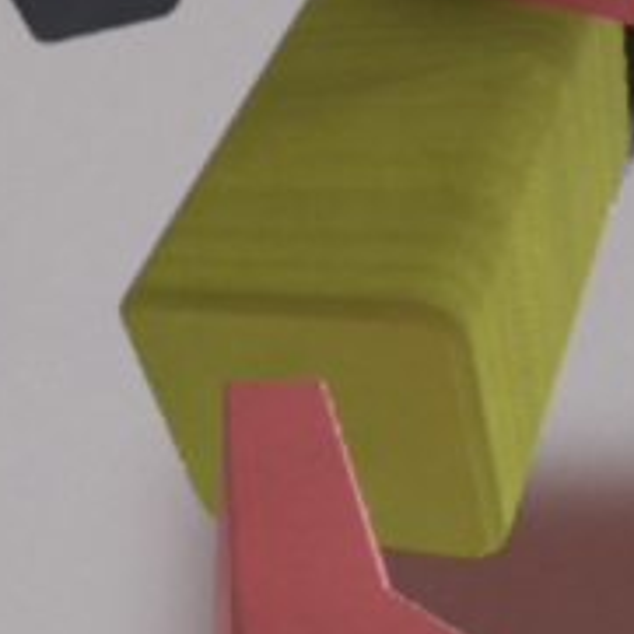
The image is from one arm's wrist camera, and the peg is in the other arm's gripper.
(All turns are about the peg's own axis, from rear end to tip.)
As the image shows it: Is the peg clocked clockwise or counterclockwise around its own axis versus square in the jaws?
counterclockwise

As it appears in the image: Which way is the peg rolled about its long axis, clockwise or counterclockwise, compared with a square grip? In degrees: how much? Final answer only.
counterclockwise, 19°

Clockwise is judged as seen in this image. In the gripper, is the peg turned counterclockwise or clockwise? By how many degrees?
counterclockwise, 19°
